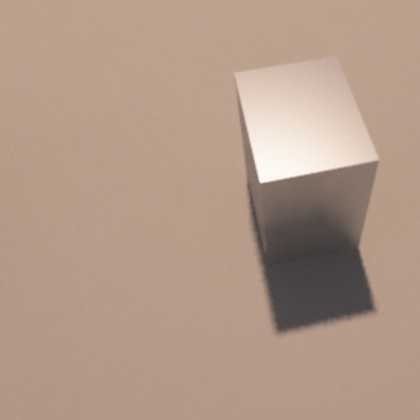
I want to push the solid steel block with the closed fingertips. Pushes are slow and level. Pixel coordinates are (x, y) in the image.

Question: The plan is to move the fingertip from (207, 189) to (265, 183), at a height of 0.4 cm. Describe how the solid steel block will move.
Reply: It slides, and turns clockwise by about 25° (seen from above).
